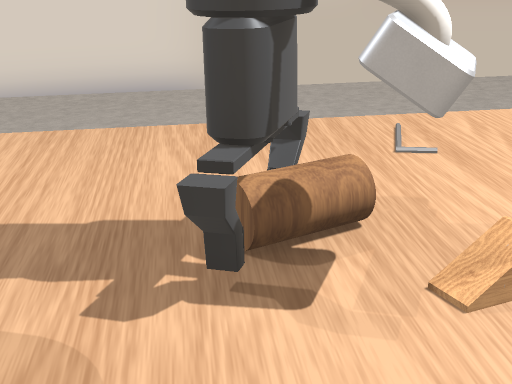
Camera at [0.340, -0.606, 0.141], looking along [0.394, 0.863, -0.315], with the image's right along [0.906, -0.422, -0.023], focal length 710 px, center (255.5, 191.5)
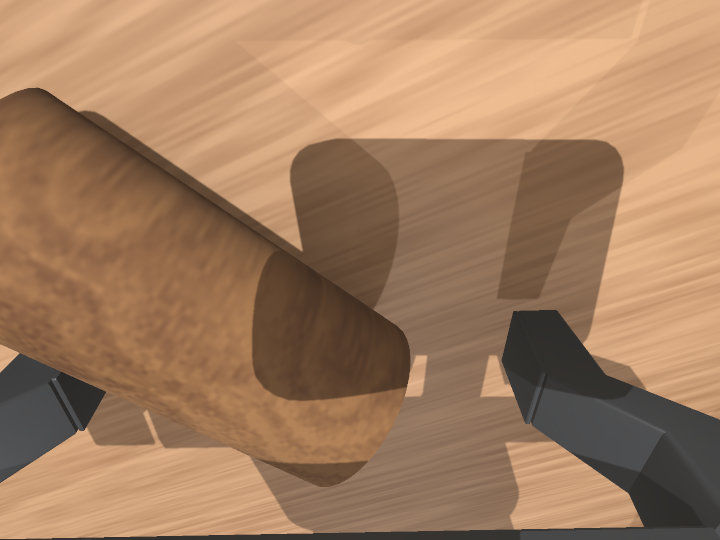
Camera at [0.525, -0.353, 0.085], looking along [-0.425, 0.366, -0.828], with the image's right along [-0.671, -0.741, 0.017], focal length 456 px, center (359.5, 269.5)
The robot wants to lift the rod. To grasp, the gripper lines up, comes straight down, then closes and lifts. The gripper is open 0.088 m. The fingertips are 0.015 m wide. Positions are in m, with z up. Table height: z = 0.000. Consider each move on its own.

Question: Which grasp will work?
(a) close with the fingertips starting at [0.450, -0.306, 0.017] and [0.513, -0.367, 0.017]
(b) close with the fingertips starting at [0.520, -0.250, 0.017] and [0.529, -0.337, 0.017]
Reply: (b)

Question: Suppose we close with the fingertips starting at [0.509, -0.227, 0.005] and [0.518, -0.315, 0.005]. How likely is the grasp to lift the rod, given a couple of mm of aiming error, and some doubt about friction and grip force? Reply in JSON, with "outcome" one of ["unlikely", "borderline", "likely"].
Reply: {"outcome": "likely"}

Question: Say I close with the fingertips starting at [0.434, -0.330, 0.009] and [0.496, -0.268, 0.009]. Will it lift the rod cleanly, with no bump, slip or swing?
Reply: No

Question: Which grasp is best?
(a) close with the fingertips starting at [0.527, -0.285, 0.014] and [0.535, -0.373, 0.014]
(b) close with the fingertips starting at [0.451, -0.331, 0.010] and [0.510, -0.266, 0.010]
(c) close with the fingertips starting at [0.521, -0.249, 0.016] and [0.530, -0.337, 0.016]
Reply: (c)

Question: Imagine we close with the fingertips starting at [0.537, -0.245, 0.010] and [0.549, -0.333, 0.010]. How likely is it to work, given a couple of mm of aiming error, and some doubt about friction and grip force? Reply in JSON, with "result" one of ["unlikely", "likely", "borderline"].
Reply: {"result": "likely"}

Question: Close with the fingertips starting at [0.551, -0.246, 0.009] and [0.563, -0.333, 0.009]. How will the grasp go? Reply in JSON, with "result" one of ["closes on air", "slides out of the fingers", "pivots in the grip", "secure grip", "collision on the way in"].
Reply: {"result": "closes on air"}

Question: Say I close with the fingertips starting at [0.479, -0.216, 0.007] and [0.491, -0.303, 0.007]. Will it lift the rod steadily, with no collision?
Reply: No

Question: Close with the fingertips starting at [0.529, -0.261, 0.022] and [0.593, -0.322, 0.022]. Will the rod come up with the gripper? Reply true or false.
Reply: false

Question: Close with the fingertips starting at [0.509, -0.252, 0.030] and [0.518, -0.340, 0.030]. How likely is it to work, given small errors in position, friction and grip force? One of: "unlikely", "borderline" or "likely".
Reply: borderline
